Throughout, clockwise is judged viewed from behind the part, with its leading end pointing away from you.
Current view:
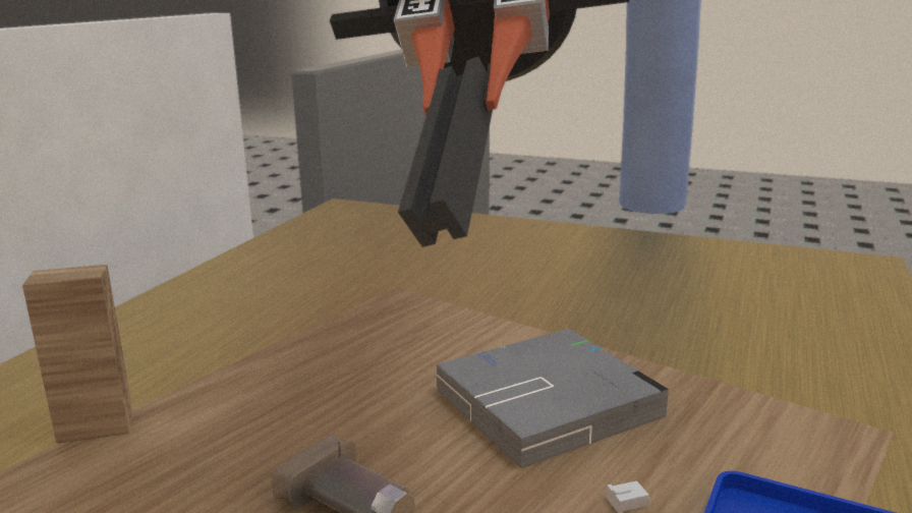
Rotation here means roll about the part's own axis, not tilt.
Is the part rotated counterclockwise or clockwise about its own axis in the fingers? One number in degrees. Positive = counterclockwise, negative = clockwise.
-15.5
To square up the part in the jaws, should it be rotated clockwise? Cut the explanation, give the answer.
no
